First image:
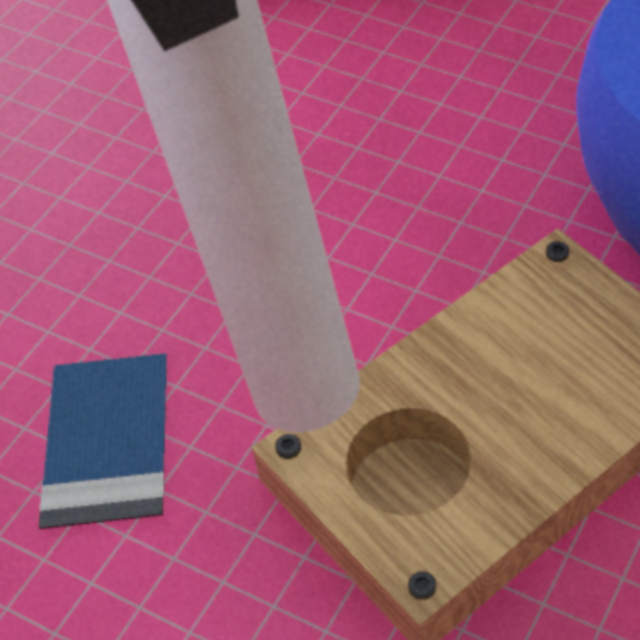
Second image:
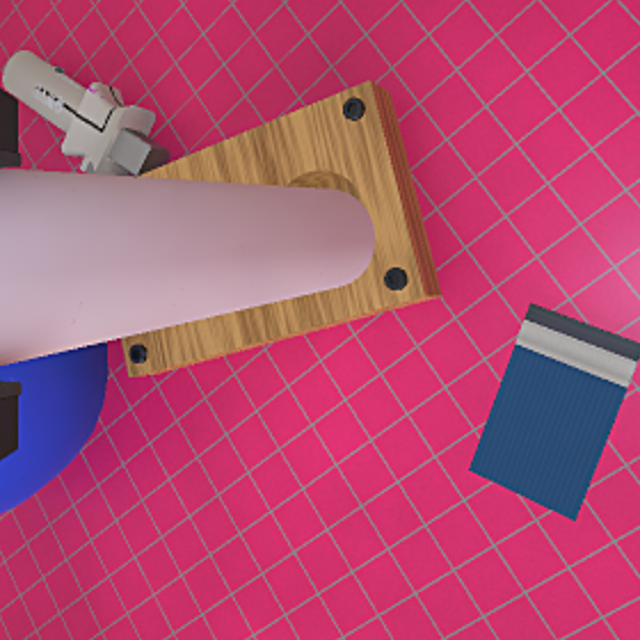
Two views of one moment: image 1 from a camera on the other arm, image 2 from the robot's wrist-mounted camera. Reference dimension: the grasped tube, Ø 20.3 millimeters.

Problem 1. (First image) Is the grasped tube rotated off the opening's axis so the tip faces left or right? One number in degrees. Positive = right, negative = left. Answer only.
5.0
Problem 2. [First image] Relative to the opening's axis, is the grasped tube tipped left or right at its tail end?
Left
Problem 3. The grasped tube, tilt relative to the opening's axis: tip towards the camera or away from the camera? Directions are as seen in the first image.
Towards
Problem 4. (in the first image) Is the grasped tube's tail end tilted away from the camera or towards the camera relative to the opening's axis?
Away
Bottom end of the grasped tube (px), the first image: x=306, y=388
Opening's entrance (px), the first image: x=408, y=460
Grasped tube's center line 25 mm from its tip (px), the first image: x=278, y=299
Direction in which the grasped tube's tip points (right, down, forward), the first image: [0.13, 0.70, 0.70]
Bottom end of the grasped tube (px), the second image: x=328, y=238
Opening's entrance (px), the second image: x=317, y=222
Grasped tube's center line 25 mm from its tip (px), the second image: x=274, y=243
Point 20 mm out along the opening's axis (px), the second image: x=277, y=214
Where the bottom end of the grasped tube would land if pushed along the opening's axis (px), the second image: x=381, y=246
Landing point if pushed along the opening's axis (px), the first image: x=321, y=468
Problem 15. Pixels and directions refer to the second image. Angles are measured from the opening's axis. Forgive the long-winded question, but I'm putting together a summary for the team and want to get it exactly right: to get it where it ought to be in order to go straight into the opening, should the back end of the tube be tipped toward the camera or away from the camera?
Away
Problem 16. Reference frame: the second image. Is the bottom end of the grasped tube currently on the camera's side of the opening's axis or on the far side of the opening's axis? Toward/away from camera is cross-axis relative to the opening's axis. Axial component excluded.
Camera's side
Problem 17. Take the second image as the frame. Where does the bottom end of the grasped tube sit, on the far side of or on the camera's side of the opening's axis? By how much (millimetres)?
18 mm to the camera's side
